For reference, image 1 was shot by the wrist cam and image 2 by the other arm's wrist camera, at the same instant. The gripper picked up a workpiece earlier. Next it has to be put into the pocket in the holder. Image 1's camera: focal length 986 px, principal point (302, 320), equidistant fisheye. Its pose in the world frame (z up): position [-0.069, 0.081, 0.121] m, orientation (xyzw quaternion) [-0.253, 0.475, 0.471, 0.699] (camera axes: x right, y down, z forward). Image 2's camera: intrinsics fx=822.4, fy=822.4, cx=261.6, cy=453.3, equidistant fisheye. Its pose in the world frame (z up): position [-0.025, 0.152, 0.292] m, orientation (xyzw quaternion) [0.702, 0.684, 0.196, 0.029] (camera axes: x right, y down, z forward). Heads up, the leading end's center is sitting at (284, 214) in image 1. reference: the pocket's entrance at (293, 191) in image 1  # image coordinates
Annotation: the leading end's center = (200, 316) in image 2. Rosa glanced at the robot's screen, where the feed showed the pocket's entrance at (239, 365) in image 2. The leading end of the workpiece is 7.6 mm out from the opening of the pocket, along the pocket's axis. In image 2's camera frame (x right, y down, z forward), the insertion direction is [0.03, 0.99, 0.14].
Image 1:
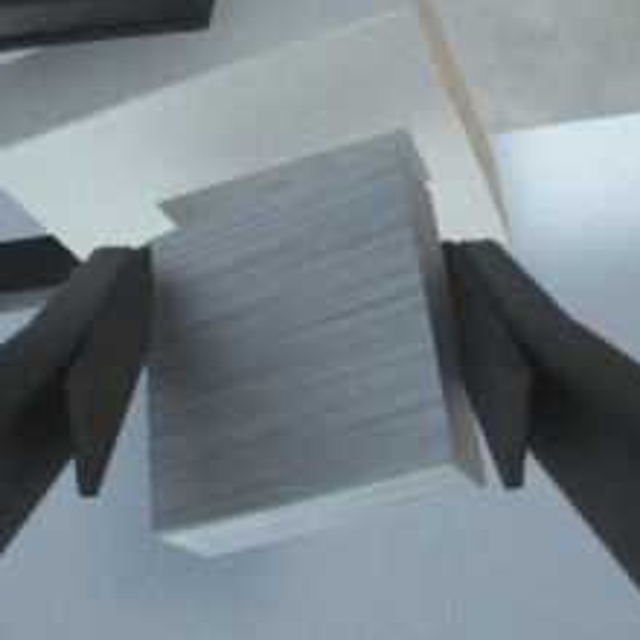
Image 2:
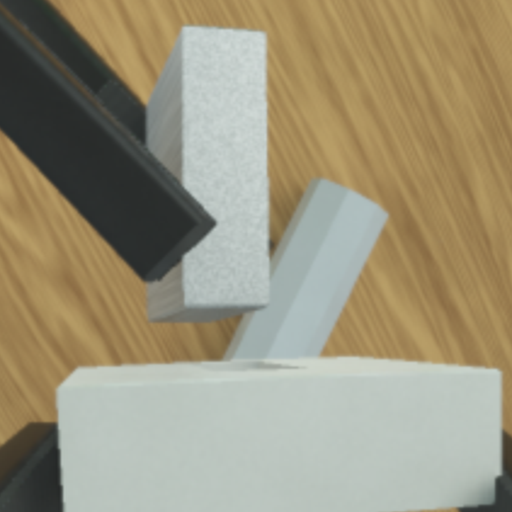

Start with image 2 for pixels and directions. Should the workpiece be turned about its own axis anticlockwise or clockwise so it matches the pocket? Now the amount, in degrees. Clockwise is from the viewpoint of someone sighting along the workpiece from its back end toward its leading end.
clockwise, 5 degrees

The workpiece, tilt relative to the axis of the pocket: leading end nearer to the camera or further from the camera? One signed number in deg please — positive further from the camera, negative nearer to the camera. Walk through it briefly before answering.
If it were straight, the workpiece would be seen about 91° from end-on
It's seen about 93° from end-on
Its back end leans 93 - 91 = 2° further from the camera, so its leading end points nearer to the camera
So: -2

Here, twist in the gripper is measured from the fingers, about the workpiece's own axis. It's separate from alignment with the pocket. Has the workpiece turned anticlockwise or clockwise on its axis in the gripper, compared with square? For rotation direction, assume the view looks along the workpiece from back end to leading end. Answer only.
anticlockwise

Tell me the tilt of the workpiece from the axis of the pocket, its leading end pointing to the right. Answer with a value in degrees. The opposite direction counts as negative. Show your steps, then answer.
Leading end at (200, 316)
30 mm back along its center line: (199, 121)
If it were straight, that would be at (195, 120)
The difference has a component of 3.6 px to the right
At about 6.63 px/mm, that's 3.6 / 6.63 = 0.5 mm
Its back end leans asin(0.5 / 30) = 1° that way, so its leading end points to the left
So: -1

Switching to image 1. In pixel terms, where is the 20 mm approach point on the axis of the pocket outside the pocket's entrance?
(302, 322)

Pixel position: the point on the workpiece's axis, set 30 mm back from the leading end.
(309, 439)

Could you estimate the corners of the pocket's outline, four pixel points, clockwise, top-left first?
(154, 203), (406, 127), (432, 180), (195, 247)

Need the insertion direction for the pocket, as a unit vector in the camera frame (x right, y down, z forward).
[-0.06, -0.87, 0.49]

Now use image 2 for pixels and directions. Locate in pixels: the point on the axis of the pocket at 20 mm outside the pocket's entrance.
(235, 232)

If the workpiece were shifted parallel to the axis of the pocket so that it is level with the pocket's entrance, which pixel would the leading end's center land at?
(202, 367)

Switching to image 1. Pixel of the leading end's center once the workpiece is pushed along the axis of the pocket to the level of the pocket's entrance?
(282, 166)

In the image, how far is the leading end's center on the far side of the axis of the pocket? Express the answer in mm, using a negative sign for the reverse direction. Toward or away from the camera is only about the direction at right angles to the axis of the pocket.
-5.4

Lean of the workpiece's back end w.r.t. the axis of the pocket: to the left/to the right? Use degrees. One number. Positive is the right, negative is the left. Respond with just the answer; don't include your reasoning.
2

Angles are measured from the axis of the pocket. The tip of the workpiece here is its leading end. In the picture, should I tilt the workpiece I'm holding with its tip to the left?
No
